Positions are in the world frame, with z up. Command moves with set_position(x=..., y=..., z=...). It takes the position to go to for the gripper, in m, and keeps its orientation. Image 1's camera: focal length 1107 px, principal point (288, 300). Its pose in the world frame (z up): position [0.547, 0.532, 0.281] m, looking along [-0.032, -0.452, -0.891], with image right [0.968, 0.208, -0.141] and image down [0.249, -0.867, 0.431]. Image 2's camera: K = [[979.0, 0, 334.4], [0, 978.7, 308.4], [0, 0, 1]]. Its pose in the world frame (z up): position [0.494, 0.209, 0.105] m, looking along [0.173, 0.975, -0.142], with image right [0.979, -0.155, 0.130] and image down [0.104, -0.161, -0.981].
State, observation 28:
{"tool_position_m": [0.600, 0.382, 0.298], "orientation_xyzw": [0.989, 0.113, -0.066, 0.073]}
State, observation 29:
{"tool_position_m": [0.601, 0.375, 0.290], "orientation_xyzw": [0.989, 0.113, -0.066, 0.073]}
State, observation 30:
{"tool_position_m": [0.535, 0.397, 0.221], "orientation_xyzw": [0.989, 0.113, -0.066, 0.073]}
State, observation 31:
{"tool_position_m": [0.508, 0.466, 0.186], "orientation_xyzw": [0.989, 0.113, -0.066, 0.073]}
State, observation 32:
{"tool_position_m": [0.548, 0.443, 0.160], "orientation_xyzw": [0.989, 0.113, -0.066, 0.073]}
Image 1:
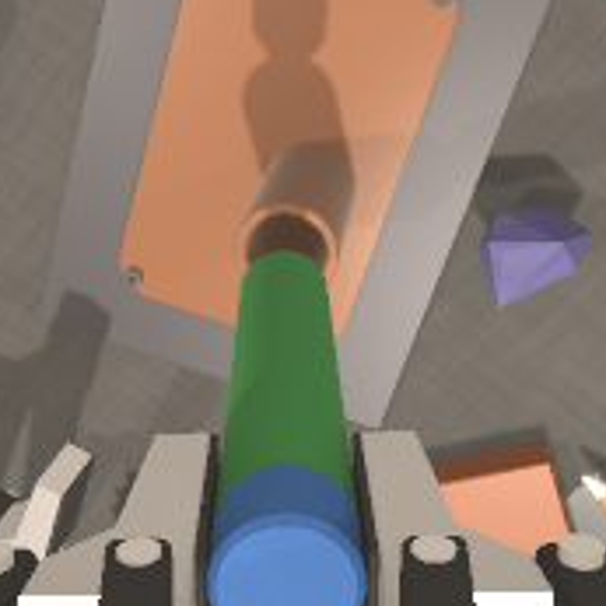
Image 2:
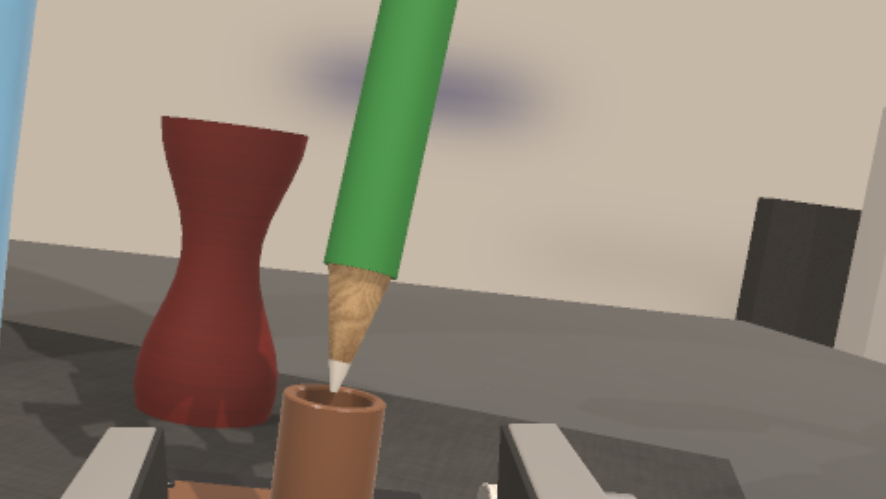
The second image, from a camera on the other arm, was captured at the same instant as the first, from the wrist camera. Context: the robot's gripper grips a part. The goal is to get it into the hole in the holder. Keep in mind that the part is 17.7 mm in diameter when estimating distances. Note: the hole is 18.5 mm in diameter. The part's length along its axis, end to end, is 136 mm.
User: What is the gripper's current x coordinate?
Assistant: 0.548 m
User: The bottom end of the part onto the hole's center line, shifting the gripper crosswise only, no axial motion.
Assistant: set_position(x=0.548, y=0.443, z=0.160)
